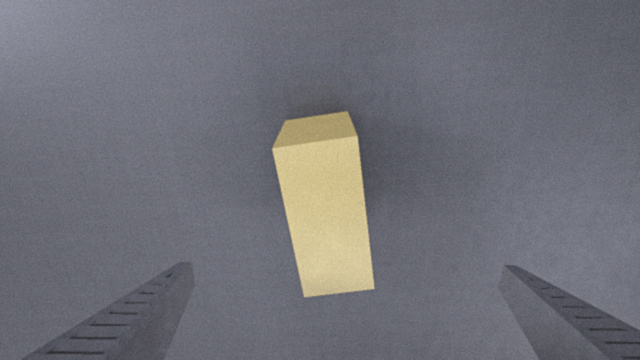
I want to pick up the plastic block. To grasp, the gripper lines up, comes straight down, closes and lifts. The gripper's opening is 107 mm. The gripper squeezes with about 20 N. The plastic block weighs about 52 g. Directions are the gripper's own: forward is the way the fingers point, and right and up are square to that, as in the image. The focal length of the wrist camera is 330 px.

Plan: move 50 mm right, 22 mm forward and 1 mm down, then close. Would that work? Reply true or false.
false

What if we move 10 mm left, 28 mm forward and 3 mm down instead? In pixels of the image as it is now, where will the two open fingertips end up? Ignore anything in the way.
(194, 236) and (443, 239)

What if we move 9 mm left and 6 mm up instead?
(164, 259) and (477, 262)

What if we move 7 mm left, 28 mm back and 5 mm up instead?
(126, 325) and (532, 329)
